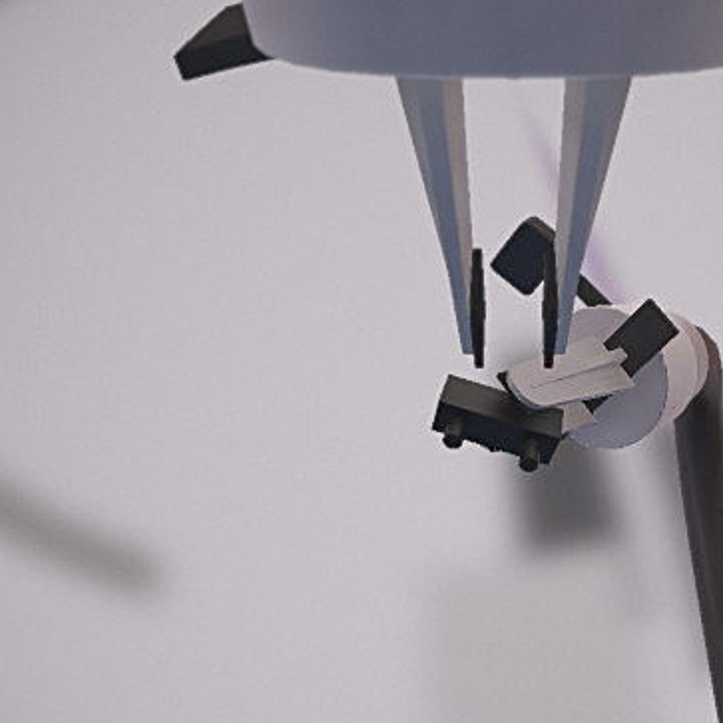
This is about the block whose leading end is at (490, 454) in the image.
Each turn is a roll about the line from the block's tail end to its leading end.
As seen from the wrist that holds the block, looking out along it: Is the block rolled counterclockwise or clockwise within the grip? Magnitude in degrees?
clockwise, 18 degrees

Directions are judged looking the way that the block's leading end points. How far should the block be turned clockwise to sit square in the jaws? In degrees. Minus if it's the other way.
-18
